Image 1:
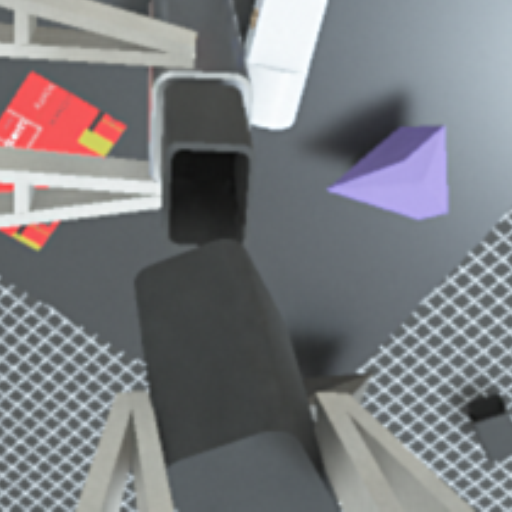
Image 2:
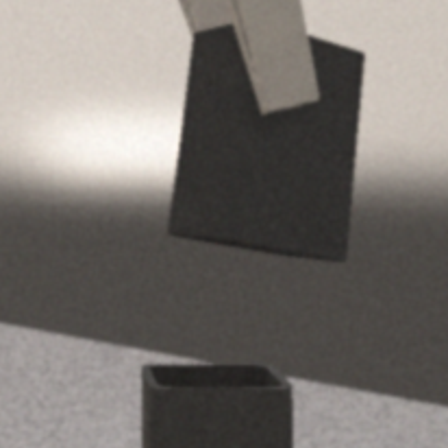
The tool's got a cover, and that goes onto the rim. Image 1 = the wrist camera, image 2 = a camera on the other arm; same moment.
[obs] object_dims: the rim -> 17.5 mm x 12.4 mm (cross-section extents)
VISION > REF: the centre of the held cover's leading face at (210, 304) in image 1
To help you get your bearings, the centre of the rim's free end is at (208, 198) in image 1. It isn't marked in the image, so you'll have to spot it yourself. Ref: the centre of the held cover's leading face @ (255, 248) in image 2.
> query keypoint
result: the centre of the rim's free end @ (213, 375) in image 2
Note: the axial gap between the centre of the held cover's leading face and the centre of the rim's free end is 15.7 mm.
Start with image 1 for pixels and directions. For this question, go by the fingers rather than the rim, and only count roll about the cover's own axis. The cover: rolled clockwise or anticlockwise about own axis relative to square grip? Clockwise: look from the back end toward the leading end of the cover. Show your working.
Across its leading end, its midline runs from (157, 323) to (265, 284)
Square in the fingers, that would run from (152, 305) to (268, 303)
So it's rolled about 26° anticlockwise
So: Anticlockwise
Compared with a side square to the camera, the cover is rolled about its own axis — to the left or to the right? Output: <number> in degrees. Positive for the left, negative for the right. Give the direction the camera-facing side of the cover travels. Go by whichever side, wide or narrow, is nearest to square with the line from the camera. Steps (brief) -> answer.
Across its leading end, its midline runs from (157, 323) to (265, 284)
Square to the camera, that would run from (153, 315) to (268, 293)
So it's rolled about 13° to the left
So: 13
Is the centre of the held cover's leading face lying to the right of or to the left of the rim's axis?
Left
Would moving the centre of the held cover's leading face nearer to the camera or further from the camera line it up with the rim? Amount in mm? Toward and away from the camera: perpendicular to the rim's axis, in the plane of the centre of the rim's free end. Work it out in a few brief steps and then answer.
Image 1: leading end at (210, 304), rim at (208, 198)
Image 2: leading end at (255, 248), rim at (213, 375)
Let g be the gap along the axis, d the offset away from image 1's camera, and s the offset to the right in image 1
s ≈ -1.2 mm
In image 1 it looks 12.9 mm out along the axis: 0.53 g + 0.85 d + 0.01 s = 12.9
In image 2 it looks 15.4 mm out along the axis: 0.97 g + 0.08 d + 0.23 s = 15.4
Solving: g = 15.7 mm, d = 5.4 mm
So: 5.4 mm nearer
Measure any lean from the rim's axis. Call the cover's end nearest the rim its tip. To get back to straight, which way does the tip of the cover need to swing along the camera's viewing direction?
Away from the camera
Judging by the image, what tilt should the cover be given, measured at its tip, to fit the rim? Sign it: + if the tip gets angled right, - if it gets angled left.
5°
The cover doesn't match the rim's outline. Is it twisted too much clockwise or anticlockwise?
anticlockwise
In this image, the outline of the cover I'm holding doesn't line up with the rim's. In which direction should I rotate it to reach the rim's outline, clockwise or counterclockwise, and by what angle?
Clockwise, 26°.
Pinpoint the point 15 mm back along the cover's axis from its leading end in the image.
(233, 406)
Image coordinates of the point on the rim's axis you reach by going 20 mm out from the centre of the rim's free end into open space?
(218, 289)
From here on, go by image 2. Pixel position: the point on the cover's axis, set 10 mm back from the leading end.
(264, 170)
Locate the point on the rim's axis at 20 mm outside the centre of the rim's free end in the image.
(211, 214)
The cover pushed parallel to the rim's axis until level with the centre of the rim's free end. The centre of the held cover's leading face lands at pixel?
(257, 376)
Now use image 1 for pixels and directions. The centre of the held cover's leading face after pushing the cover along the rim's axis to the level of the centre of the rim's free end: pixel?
(203, 232)
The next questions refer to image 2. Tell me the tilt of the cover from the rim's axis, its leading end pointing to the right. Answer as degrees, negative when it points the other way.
-7
